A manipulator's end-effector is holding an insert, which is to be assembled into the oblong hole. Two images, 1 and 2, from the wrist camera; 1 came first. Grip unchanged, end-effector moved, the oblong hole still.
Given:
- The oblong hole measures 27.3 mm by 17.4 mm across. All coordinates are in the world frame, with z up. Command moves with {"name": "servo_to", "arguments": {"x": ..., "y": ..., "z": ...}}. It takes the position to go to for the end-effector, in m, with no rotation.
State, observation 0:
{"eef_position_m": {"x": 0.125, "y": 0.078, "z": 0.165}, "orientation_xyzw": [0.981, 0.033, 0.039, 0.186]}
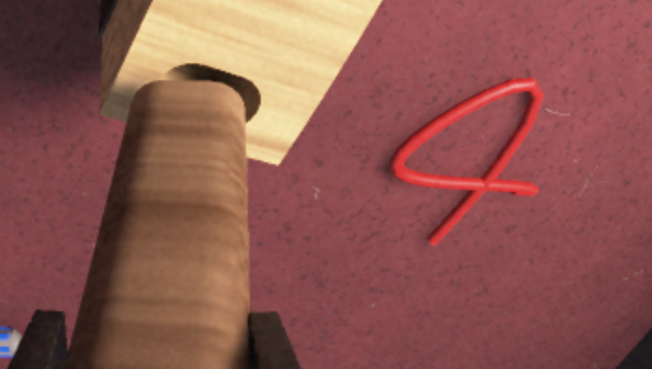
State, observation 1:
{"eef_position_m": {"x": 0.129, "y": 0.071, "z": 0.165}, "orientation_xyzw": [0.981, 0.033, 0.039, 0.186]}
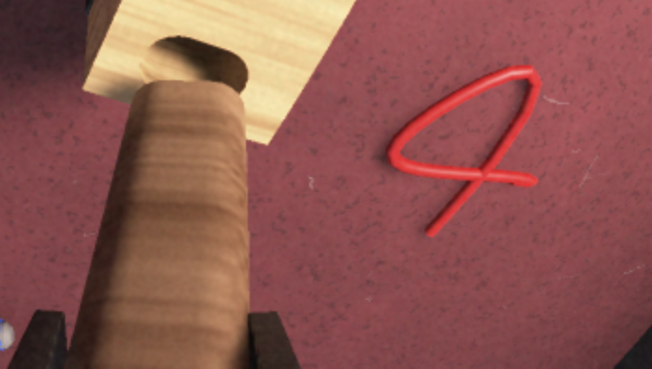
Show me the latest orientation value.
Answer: [0.981, 0.033, 0.039, 0.186]
